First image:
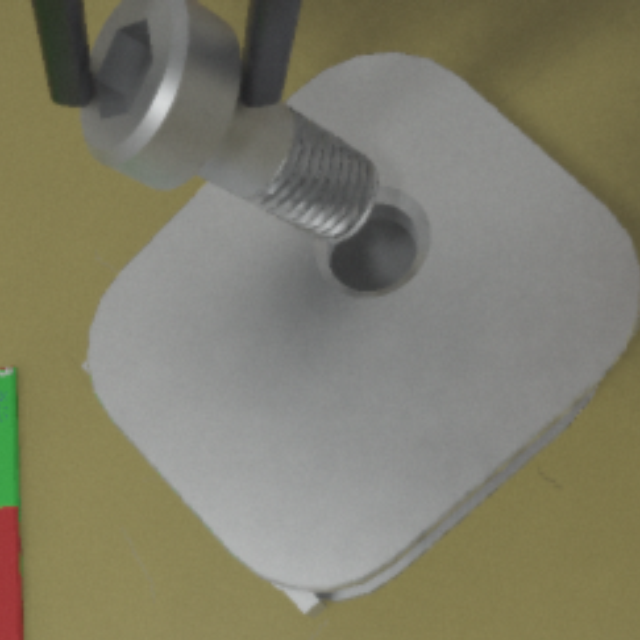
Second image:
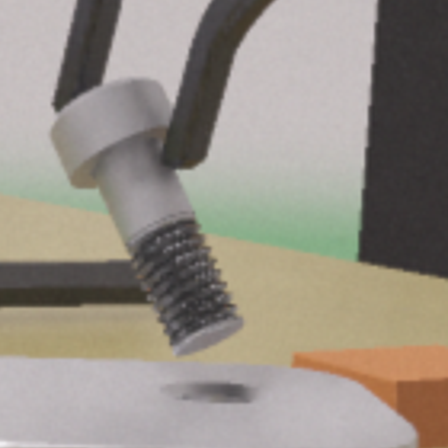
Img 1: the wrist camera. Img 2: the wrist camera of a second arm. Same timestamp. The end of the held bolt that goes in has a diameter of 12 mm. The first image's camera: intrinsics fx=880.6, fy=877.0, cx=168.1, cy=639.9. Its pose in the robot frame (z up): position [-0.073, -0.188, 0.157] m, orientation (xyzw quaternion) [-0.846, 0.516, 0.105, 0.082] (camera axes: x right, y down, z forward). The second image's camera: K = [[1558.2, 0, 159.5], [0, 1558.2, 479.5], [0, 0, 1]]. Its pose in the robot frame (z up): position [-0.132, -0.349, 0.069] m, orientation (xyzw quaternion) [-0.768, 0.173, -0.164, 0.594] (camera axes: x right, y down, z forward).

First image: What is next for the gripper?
Tilt the held bolt's tail end 33° to the right and 4° toward the viewer, pivoting on its tip. Shift the held bolt 3.0 mm to the right and 3.3 mm toward the viewer. Then guide it straight in.
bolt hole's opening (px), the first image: [371, 242]
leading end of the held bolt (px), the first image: [345, 200]
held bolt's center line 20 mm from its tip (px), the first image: [245, 142]
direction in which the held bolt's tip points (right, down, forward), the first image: [0.75, 0.03, 0.66]
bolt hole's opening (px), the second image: [215, 392]
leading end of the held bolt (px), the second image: [209, 340]
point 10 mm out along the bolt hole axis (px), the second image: [218, 323]
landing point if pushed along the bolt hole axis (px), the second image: [207, 386]
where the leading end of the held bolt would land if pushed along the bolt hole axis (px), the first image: [348, 224]

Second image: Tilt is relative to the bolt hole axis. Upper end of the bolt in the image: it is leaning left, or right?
left

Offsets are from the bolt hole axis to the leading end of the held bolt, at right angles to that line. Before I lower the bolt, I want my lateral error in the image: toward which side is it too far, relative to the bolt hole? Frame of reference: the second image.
The left.

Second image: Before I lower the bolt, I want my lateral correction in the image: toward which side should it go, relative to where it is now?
The right.
